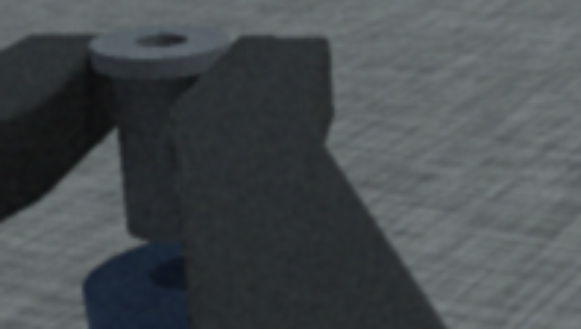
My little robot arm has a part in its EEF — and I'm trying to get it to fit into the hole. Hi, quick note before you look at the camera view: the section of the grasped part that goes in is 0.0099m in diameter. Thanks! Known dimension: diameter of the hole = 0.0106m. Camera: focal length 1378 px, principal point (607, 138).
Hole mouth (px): (203, 269)
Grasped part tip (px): (176, 224)
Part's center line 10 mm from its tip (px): (168, 132)
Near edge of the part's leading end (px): (178, 242)
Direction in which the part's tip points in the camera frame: [-0.02, 0.95, 0.32]
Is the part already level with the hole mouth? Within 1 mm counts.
No
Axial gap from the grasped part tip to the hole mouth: 3.7 mm
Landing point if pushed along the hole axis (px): (181, 257)
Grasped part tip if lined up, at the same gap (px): (199, 235)
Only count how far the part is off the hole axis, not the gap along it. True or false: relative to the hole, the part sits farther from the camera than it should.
True
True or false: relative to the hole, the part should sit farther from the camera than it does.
False
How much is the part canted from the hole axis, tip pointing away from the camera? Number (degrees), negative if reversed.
3
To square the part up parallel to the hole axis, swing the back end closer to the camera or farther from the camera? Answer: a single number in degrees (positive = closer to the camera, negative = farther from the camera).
-3
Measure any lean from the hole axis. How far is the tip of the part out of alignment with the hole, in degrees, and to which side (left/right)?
2 degrees, left
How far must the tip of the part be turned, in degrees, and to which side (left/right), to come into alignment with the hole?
2 degrees, right
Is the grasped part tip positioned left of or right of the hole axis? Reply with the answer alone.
Left
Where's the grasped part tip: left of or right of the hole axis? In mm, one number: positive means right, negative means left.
-2.0
